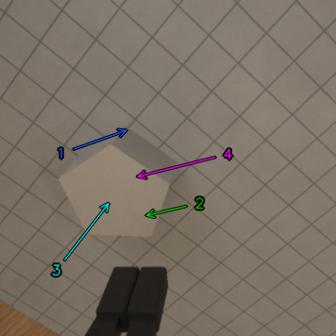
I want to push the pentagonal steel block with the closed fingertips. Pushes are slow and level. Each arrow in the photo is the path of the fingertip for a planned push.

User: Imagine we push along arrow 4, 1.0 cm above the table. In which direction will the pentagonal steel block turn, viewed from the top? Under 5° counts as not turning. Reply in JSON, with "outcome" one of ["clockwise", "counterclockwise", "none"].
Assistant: {"outcome": "none"}
